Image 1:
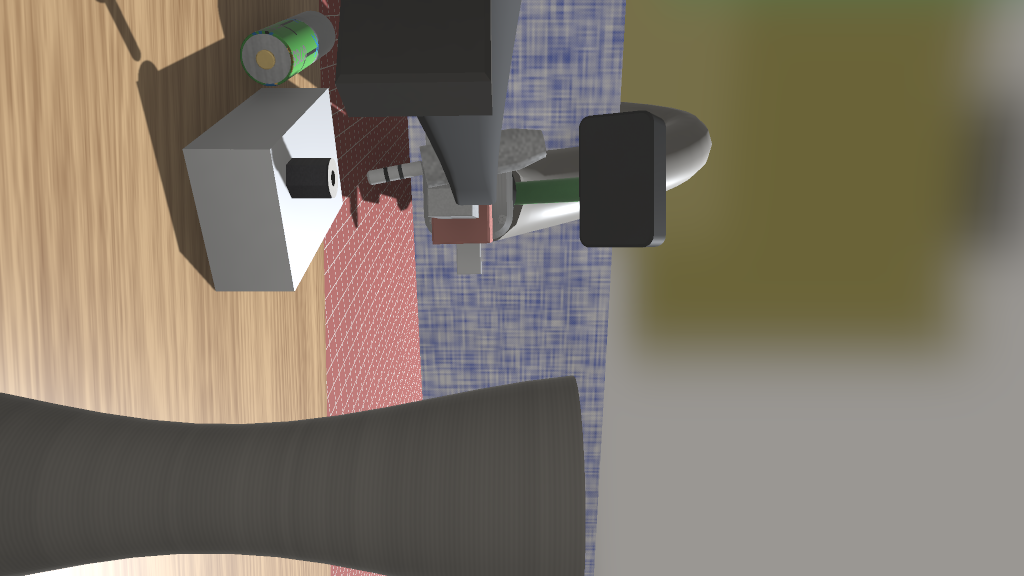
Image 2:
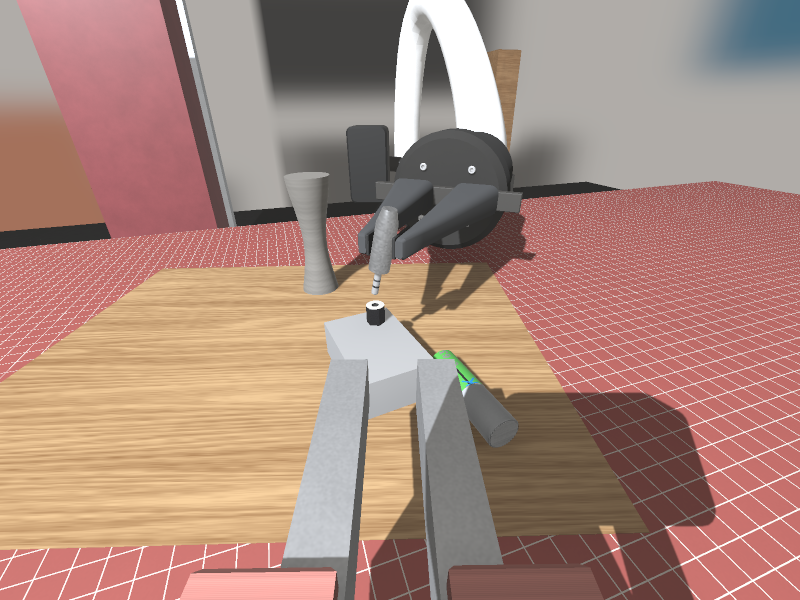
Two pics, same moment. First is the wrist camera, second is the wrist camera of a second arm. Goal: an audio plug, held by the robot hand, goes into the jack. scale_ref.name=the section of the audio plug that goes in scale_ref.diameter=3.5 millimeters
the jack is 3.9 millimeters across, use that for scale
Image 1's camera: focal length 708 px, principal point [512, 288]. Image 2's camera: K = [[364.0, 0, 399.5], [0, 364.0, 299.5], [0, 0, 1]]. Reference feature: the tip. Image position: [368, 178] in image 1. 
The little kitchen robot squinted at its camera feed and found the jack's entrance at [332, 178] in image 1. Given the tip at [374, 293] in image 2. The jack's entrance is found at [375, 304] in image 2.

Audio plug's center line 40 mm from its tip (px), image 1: [526, 146]
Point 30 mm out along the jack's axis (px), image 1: [456, 178]
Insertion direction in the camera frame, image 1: [-1.00, 0.00, 0.00]
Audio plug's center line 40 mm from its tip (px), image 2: [388, 217]
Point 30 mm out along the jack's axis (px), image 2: [372, 250]
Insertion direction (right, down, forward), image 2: [0.01, 0.88, 0.47]
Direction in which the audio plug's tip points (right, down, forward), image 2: [-0.19, 0.83, 0.52]
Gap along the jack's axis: 8.0 mm
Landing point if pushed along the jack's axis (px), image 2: [375, 307]
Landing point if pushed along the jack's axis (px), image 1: [335, 178]
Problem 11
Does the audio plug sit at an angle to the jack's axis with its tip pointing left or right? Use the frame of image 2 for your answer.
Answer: Left
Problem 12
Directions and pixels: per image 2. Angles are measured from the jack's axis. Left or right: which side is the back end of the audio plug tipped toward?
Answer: Right
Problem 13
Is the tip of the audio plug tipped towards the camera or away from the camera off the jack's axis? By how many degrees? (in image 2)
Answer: Away, 5 degrees
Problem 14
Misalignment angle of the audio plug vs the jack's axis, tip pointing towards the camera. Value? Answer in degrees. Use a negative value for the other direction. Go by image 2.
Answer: -5
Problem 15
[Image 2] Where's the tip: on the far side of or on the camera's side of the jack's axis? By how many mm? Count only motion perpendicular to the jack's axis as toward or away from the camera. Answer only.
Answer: Camera's side, 2.7 mm
